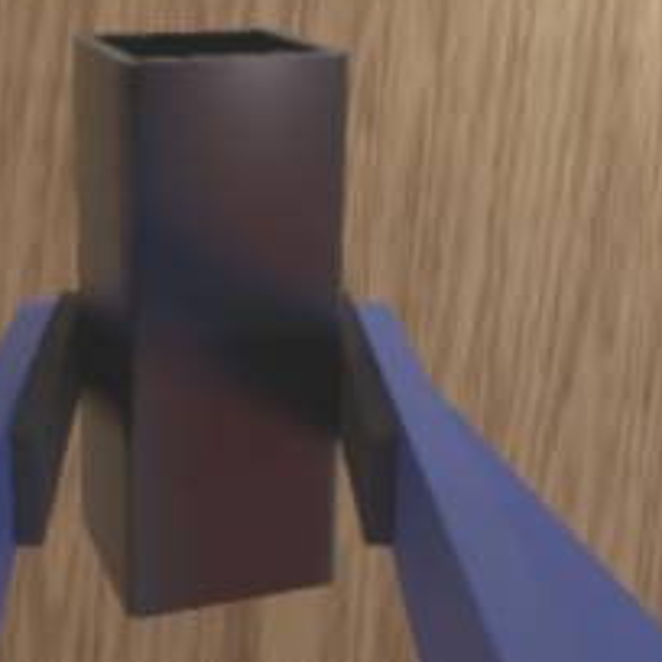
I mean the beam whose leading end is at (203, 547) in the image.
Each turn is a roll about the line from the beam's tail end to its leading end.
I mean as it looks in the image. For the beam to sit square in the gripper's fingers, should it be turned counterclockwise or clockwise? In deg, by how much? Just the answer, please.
Clockwise, 18°
